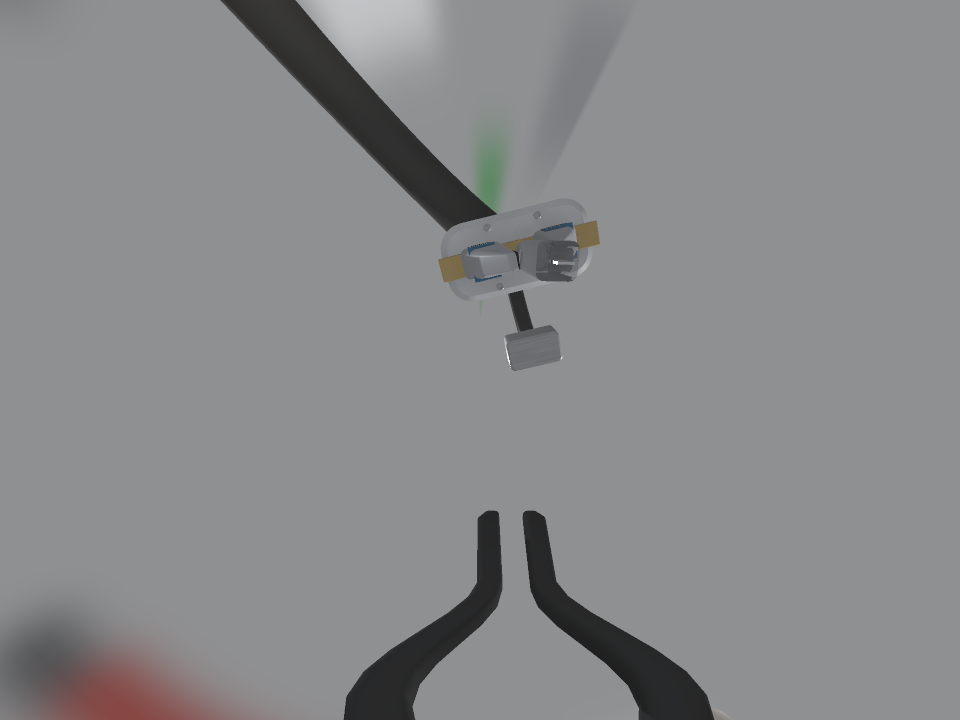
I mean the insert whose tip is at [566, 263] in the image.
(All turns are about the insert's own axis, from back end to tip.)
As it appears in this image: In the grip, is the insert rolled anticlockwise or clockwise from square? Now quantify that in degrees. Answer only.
Clockwise, 15 degrees
